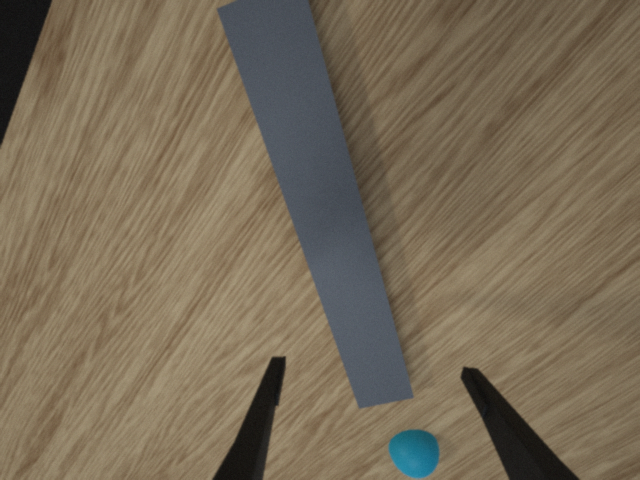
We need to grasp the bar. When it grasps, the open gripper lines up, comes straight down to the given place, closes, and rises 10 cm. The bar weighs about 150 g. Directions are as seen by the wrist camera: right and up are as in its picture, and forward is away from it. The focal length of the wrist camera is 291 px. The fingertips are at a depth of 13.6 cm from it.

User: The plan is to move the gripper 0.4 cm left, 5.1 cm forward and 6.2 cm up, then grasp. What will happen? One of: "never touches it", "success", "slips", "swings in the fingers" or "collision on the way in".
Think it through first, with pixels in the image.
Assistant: Open fingertips: (289, 232) and (416, 238)
Their height above the table: 0.7 cm
Way in: clear.
The fingers overlap it by 0.8 cm from their tips.
Width at the pads: 4.7 cm
Once gripped, the pads press on it about 20° from head-on.
Weight: about 150 g
Center of mass: (337, 242), 0.5 cm horizontally from the middle of where it's gripped
The pads can hold that.
Answer: success
